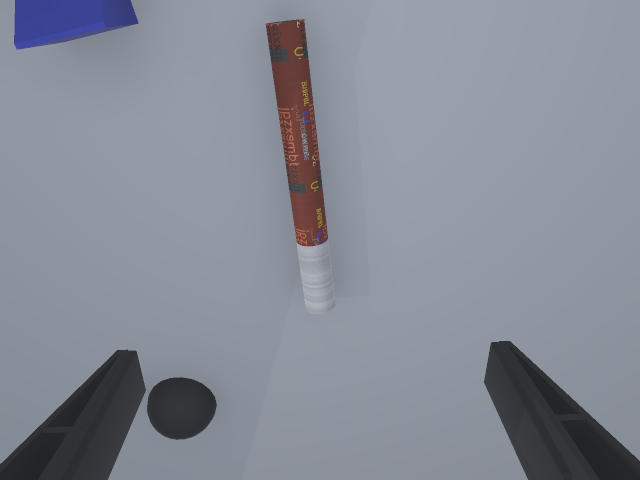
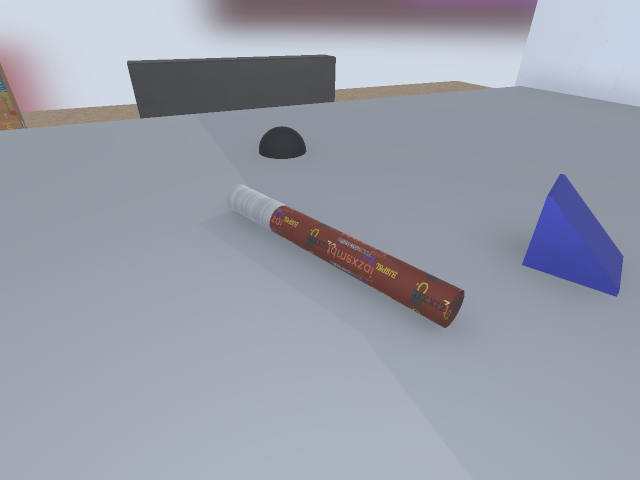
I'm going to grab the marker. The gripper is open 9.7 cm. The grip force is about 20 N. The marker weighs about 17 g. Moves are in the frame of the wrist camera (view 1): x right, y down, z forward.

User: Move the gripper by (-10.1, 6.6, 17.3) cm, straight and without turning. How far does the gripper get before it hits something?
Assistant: About 19.8 cm

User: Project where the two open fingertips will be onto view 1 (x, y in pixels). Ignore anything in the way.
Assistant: (85, 399) and (236, 396)

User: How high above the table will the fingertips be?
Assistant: -0.9 cm
